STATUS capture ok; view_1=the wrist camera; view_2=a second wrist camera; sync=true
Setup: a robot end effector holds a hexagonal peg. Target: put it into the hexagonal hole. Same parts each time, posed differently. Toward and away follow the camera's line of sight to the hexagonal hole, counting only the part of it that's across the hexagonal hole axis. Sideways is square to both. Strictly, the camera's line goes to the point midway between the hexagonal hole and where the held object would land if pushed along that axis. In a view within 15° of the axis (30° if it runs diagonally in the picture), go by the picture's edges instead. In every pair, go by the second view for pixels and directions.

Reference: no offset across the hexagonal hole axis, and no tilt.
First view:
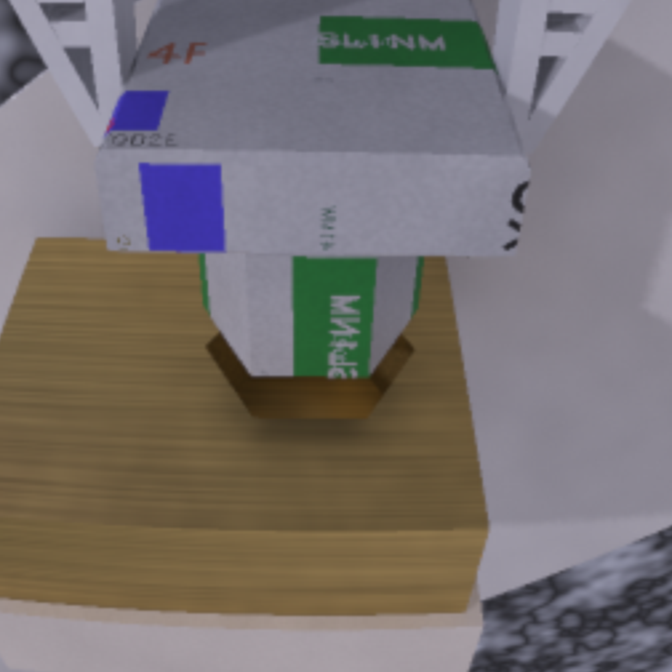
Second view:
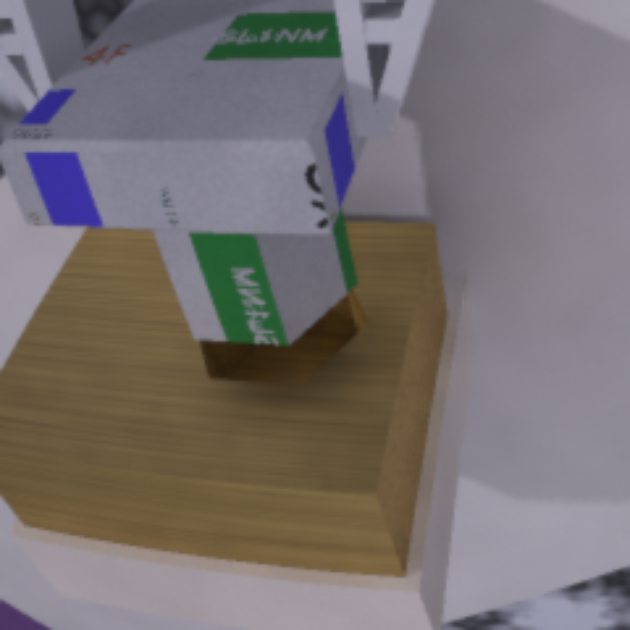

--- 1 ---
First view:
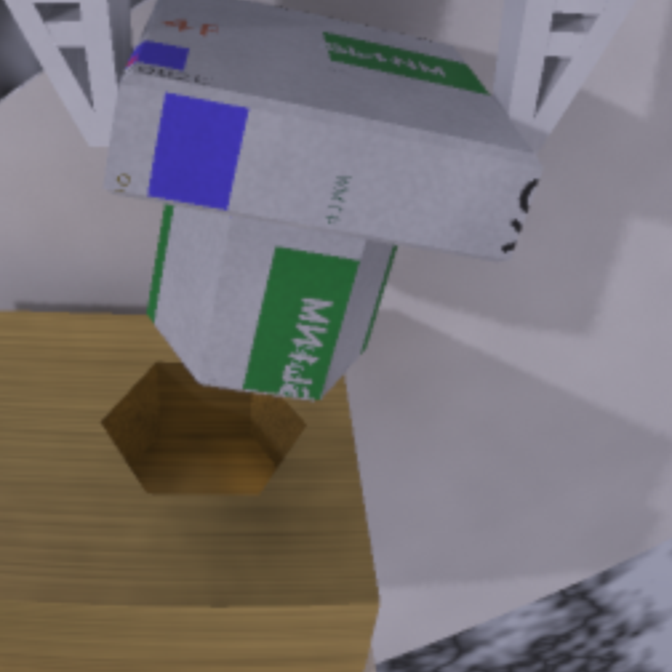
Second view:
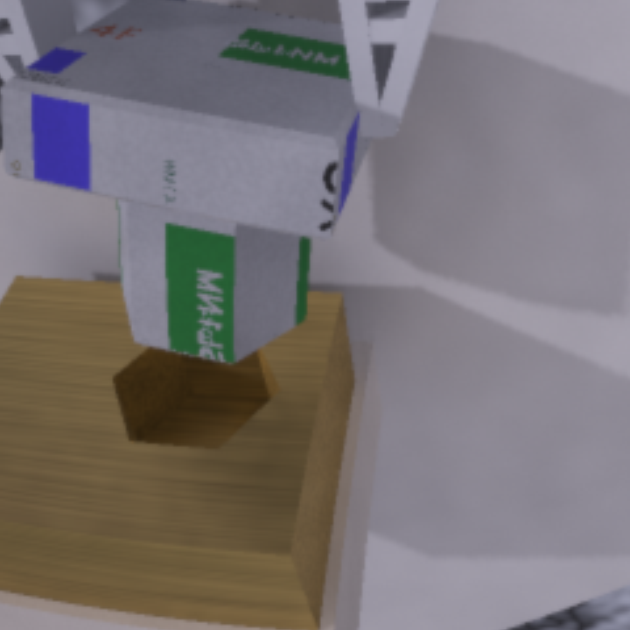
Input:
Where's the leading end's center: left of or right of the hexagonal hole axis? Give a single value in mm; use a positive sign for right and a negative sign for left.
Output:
6.5

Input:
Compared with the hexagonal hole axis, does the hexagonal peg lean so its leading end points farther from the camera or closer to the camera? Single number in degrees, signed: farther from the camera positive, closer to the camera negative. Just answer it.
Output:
-2

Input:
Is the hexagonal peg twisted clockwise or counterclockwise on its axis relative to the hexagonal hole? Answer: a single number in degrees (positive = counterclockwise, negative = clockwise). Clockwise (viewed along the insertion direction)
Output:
-2
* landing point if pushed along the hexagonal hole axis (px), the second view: [233, 389]

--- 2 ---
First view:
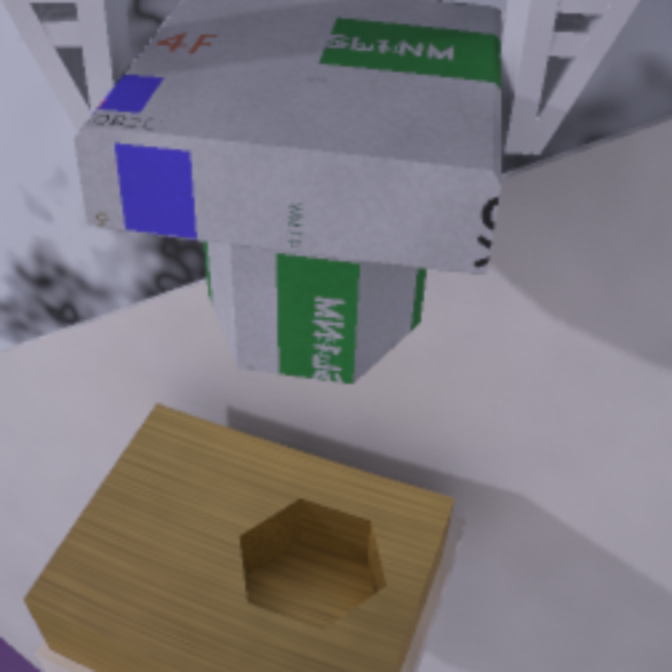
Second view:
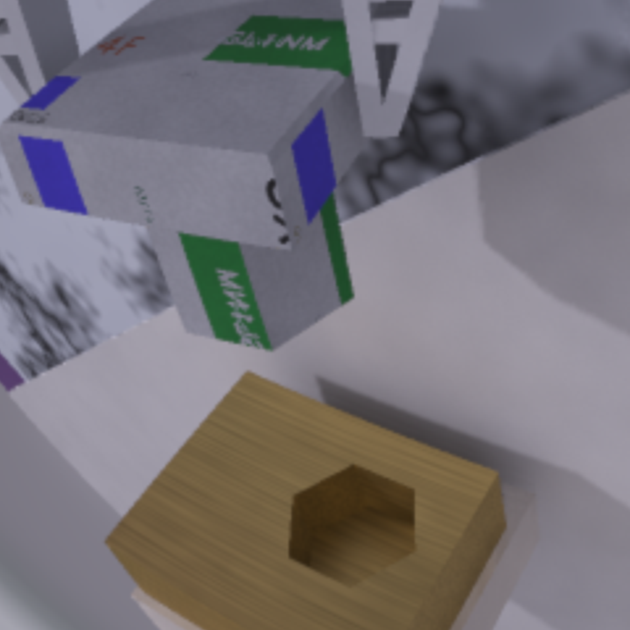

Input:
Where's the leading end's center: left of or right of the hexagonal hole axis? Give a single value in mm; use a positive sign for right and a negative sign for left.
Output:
-0.1

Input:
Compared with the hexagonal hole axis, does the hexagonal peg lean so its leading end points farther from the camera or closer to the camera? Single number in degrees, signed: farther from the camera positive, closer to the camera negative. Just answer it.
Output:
-1

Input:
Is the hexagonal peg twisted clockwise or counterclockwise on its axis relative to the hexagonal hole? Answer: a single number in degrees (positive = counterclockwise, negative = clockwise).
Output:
12

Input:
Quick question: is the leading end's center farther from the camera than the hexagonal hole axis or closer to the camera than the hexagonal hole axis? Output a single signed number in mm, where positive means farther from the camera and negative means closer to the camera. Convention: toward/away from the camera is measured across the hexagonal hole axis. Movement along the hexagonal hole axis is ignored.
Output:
0.0
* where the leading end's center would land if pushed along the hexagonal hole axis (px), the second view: [351, 523]

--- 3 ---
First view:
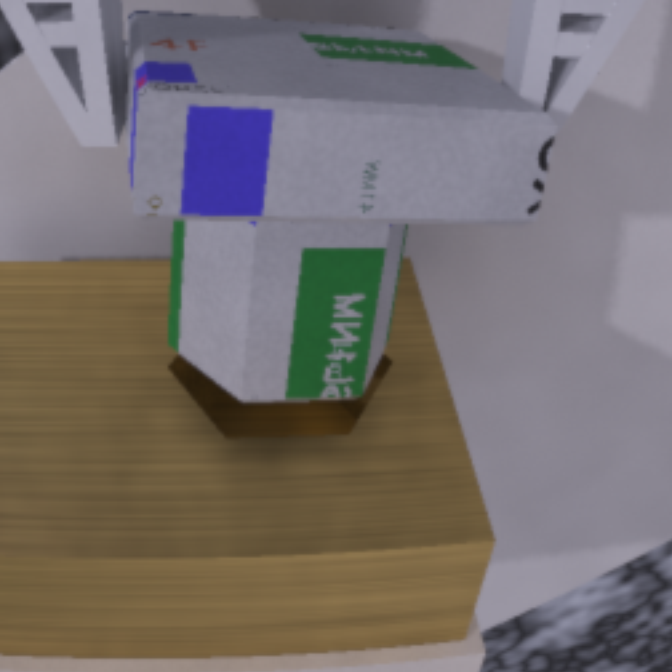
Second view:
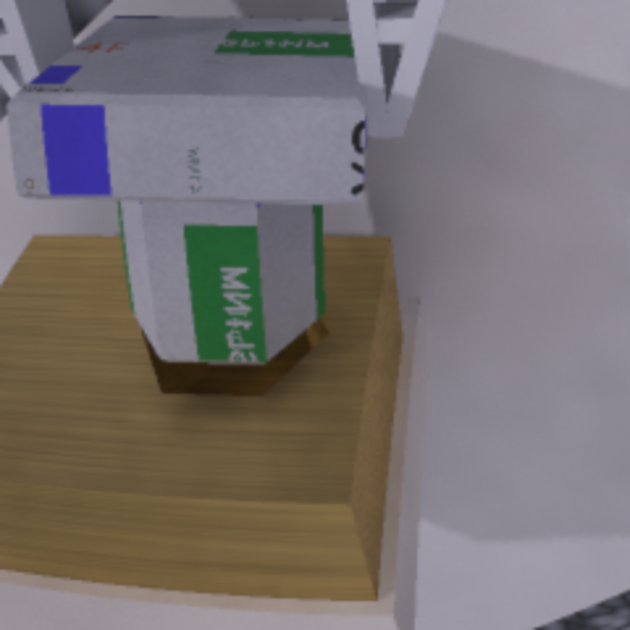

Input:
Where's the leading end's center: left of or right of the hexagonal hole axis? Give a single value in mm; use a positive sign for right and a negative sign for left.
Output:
-0.1

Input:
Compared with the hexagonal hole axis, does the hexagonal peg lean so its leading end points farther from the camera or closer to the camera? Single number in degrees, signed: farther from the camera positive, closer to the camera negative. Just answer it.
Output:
-7

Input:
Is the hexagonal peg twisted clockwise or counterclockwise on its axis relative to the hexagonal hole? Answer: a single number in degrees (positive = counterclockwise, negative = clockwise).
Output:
7
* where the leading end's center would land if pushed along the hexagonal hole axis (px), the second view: [230, 331]

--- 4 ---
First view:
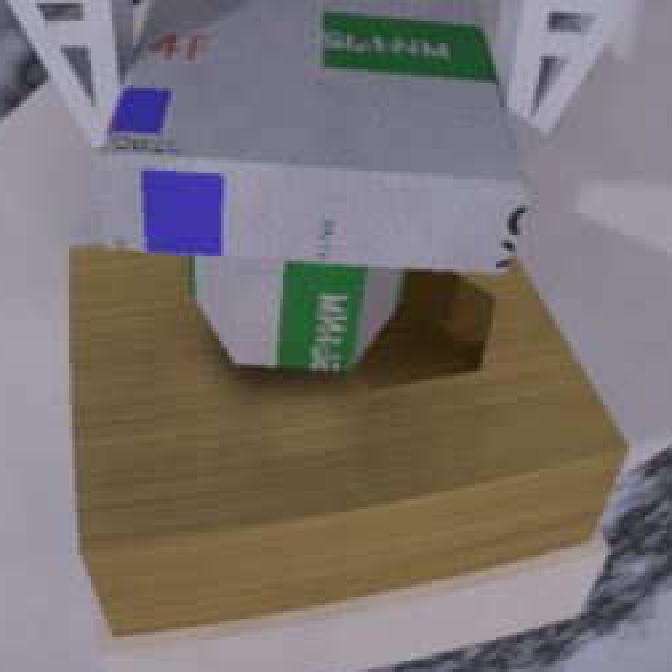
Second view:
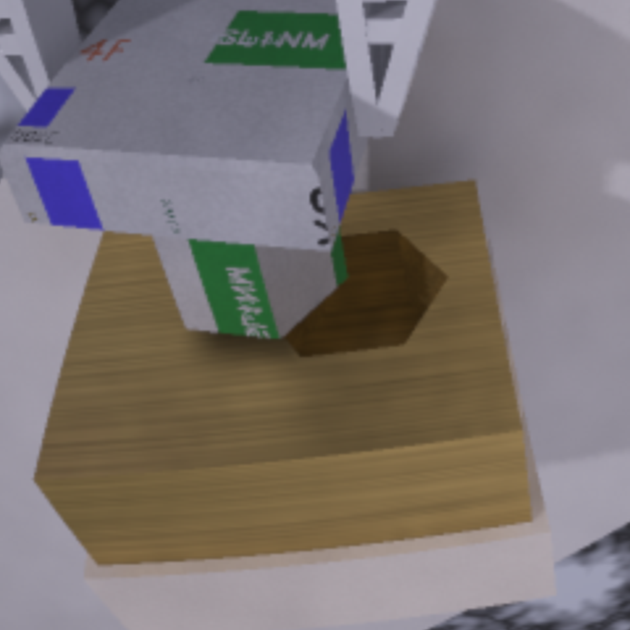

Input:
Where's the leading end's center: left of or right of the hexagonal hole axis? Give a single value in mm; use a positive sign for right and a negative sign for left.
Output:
-14.4

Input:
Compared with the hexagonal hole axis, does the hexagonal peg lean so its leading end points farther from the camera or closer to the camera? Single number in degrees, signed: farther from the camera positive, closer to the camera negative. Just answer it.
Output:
5

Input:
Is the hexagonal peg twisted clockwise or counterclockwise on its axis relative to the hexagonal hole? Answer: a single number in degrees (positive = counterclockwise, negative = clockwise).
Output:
-13
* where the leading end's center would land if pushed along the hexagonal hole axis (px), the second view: [261, 287]

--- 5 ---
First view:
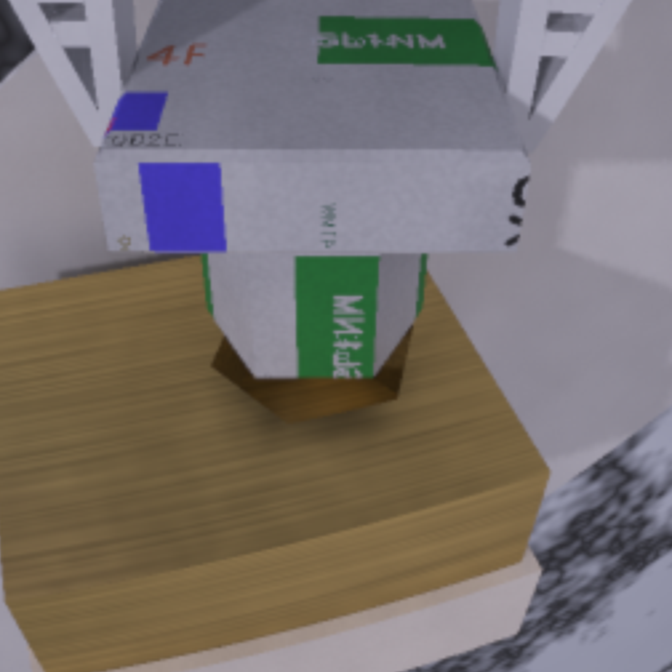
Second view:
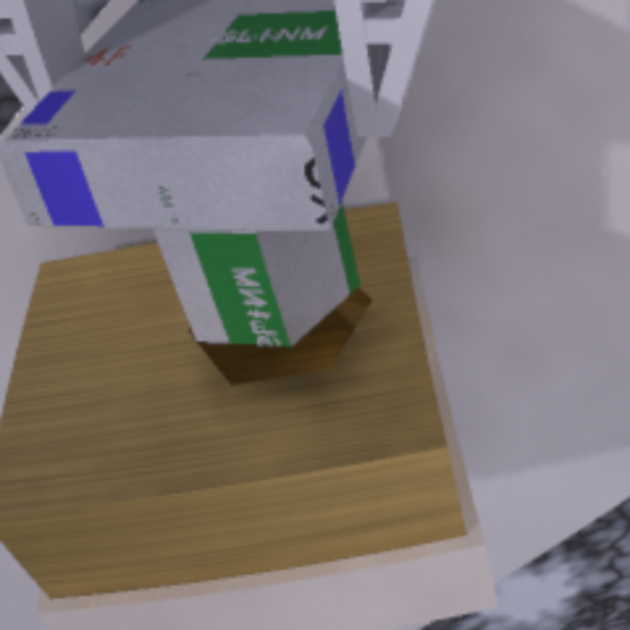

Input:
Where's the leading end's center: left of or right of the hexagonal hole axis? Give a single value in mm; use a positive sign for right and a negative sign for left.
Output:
-0.1

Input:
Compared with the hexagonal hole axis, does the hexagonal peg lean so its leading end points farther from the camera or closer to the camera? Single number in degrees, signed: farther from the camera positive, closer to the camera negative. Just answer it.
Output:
-1

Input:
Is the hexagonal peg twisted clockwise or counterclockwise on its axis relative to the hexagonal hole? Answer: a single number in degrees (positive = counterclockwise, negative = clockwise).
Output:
-17
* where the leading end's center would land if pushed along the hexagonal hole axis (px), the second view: [278, 315]
